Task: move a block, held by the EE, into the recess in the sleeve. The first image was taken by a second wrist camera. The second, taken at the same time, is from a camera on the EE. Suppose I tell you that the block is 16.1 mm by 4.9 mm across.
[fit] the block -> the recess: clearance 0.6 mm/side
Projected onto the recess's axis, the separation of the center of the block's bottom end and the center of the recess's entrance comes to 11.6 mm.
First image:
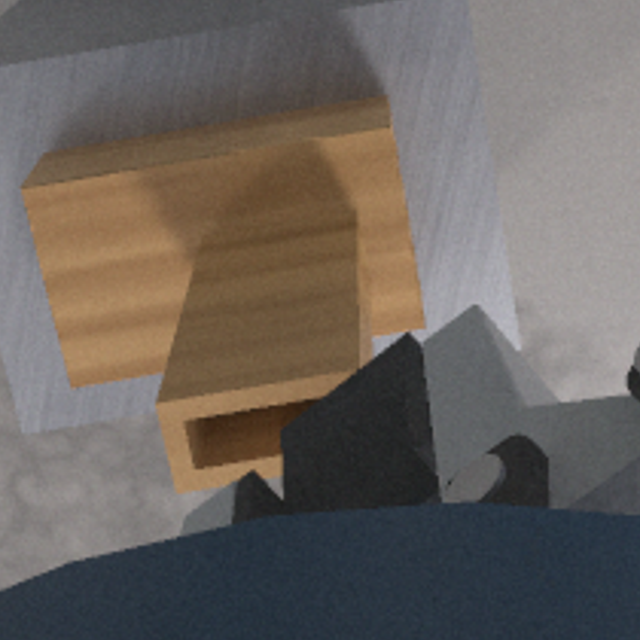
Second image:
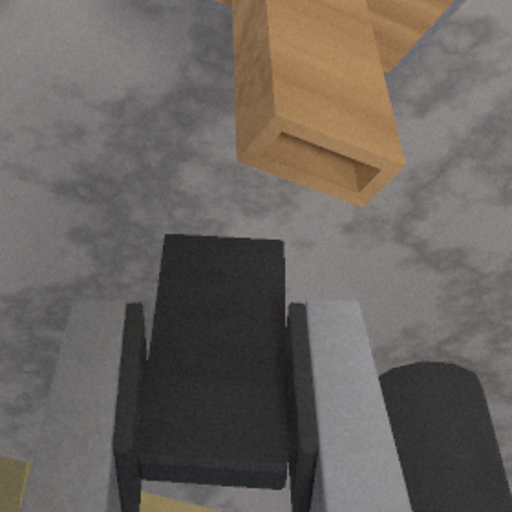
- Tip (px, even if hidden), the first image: (359, 394)
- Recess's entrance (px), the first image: (267, 432)
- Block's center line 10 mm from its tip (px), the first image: (367, 446)
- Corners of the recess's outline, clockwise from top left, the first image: (183, 420), (340, 393), (350, 443), (194, 470)
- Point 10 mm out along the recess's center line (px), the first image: (261, 483)
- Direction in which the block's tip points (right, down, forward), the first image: [-0.13, -0.24, 0.96]
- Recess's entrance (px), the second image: (321, 163)
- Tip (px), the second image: (224, 245)
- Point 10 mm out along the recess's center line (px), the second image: (329, 224)
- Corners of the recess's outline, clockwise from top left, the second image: (281, 131), (381, 169), (358, 193), (260, 156)
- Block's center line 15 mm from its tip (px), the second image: (217, 359)
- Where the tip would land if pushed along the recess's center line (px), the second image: (223, 172)
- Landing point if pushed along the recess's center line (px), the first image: (358, 341)
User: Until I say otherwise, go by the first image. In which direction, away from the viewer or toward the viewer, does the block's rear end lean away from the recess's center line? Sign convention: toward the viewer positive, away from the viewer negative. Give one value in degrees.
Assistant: 1
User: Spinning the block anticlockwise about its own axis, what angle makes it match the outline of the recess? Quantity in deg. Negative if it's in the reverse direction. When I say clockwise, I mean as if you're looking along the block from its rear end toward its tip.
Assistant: -29
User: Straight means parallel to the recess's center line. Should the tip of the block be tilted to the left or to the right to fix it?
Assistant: The tip should be tilted to the right.
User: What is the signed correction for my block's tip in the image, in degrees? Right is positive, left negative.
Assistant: 4°
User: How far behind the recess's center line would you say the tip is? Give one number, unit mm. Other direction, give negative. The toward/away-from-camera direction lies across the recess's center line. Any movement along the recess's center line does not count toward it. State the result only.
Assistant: -11.2
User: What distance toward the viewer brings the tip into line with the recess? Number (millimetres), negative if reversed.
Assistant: -11.2
